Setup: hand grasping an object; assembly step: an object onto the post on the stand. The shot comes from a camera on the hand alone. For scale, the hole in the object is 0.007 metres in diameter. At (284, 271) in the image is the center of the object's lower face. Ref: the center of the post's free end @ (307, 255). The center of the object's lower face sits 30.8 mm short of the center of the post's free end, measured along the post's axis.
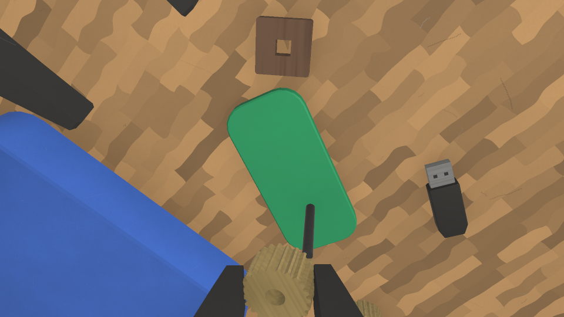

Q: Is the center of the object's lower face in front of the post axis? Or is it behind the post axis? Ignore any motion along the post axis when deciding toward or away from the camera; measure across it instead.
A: in front
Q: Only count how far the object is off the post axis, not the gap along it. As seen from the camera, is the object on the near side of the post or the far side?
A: near
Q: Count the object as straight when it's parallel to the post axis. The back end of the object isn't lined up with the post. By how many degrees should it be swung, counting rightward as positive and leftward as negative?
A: +9°
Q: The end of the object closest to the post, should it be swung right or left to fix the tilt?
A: It should be swung left.
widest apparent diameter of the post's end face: 11 px
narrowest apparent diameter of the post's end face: 9 px
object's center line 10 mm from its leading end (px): (277, 290)
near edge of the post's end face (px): (307, 250)
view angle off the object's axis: 42°
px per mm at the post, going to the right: 2.2
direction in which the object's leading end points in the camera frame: [0.25, -0.40, 0.88]
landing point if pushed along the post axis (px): (291, 223)
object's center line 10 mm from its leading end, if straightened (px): (282, 290)
